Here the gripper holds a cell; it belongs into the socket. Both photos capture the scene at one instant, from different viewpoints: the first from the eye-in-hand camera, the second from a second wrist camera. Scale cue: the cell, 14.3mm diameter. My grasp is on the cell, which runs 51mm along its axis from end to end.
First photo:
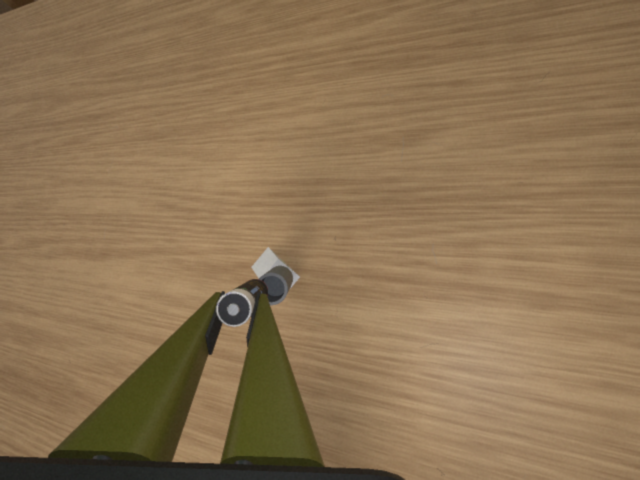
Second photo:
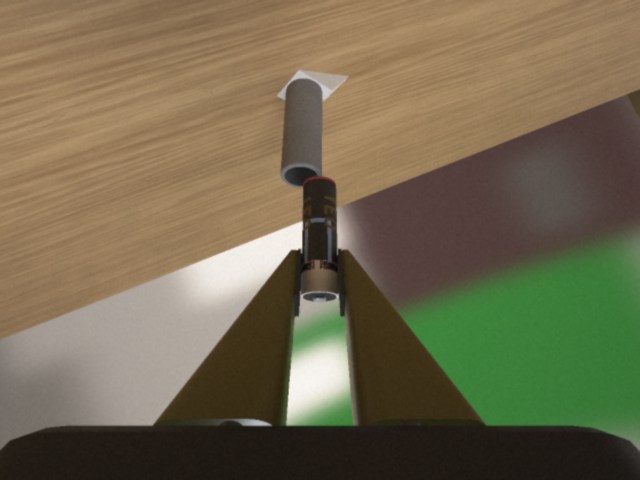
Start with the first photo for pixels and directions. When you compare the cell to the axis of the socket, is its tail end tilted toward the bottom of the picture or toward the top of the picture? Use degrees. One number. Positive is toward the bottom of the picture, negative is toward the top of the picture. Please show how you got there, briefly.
Tip at (255, 291)
50 mm back along its center line: (233, 309)
If it were straight, that would be at (234, 310)
The difference has a component of 1.3 px toward the top of the picture
At about 2.46 px/mm, that's 1.3 / 2.46 = 0.5 mm
Its tail end leans asin(0.5 / 50) = 1° that way, so its tip points toward the bottom of the picture
So: -1
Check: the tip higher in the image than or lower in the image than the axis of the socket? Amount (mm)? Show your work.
Tip at (255, 291), socket at (271, 289)
Gap along the axis ≈ 4.9 mm
Pushed straight in, it lands at (256, 290)
Its miss has a component of 1.4 px toward the bottom of the picture
Scale that way ≈ 1.79 px/mm
Offset = 1.4 / 1.79 = 0.8 mm
So: 0.8 mm lower
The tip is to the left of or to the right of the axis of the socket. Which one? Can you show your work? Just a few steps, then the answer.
Tip at (255, 291), socket at (271, 289)
Gap along the axis ≈ 4.9 mm
Pushed straight in, it lands at (256, 290)
Its miss has a component of 14.8 px to the left
Scale that way ≈ 1.79 px/mm
Offset = 14.8 / 1.79 = 8.3 mm
So: Left
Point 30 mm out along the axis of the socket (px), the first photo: (263, 298)
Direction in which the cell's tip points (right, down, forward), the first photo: [-0.01, 0.01, 1.00]
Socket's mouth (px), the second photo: (301, 176)
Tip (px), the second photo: (319, 184)
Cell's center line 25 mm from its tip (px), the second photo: (319, 237)
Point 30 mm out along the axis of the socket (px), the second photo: (299, 238)
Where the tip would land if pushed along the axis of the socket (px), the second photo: (319, 175)
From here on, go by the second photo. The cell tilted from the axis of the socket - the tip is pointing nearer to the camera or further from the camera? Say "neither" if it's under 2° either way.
neither
